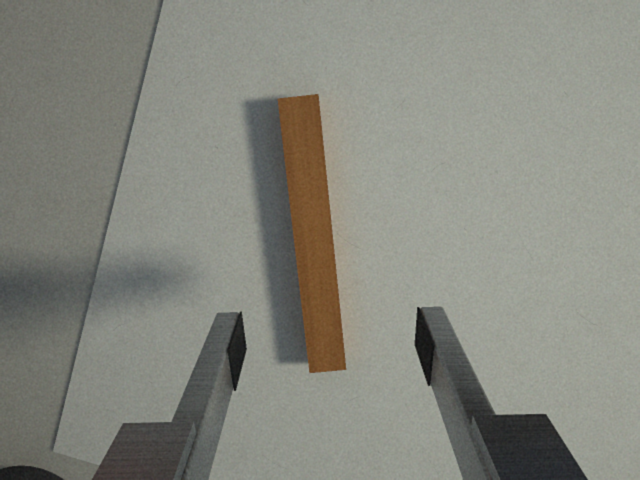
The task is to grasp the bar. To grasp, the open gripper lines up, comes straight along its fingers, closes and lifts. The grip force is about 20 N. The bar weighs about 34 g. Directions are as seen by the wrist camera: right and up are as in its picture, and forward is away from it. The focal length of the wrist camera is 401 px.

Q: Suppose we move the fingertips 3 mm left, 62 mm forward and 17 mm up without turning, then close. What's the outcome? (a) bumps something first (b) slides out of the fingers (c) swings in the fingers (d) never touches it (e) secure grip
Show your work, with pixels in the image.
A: Open fingertips: (258, 278) and (384, 275)
Their height above the table: 22 mm
Way in: clear.
Between the pads: nothing. They close 6 mm short of it.
Answer: d

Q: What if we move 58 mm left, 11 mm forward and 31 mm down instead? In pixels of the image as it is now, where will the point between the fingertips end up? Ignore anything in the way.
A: (205, 390)

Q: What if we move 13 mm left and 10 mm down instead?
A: (299, 351)

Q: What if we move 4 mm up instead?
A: (329, 319)

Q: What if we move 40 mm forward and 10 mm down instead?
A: (327, 330)

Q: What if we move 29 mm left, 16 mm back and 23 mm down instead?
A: (257, 394)

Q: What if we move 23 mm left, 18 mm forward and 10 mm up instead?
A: (280, 299)

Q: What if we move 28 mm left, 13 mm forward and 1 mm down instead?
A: (269, 325)

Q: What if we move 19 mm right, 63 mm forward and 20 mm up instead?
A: (359, 271)
